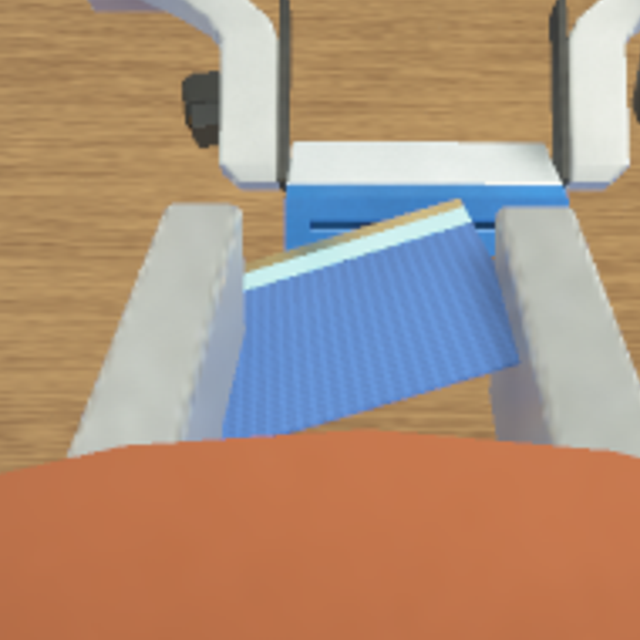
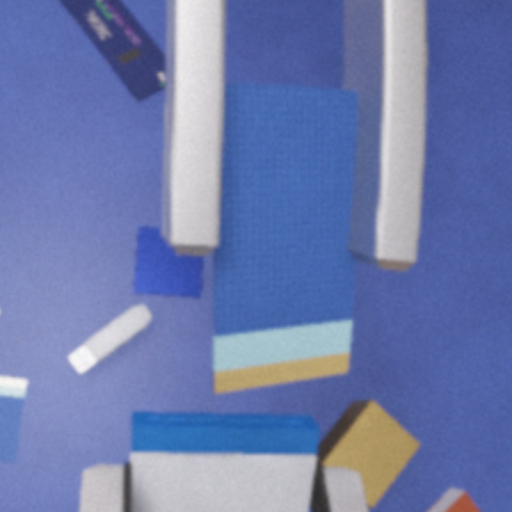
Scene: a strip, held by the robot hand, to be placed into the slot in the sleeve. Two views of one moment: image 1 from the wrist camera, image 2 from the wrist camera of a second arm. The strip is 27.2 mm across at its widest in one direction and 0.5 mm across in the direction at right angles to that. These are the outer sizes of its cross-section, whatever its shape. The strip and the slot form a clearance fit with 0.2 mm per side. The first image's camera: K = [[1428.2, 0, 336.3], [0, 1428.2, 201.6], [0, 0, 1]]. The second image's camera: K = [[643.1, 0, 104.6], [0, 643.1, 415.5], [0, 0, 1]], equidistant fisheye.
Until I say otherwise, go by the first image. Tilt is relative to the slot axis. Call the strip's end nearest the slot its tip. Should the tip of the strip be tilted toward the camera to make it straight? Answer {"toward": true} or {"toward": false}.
{"toward": true}
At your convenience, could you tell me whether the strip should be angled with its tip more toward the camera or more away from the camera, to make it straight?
Toward
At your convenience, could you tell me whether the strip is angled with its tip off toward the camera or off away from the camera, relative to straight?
Away
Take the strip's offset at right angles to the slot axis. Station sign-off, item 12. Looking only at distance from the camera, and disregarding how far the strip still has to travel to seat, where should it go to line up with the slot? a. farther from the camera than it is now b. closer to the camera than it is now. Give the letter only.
a
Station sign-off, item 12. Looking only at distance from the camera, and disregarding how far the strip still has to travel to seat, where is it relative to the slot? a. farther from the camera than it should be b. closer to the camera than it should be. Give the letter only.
b
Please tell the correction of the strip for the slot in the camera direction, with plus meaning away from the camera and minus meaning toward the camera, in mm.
+3 mm
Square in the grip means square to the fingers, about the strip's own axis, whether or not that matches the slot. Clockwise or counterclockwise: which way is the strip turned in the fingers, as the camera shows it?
counterclockwise
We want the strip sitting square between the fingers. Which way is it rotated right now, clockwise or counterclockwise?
Right now it's rotated counterclockwise, by 16.8°.
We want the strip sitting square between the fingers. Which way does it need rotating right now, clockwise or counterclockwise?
It needs rotating clockwise, by 16.8°.
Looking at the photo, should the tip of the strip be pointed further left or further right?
It should be pointed further right.
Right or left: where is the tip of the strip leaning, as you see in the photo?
left
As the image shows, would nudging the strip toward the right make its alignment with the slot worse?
No
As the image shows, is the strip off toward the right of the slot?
No
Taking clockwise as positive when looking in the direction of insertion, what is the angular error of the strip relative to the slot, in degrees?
-16.6°
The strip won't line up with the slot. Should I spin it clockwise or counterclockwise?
Spin it 16.6° clockwise.
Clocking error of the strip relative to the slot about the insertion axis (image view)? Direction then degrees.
CCW 16.6 deg
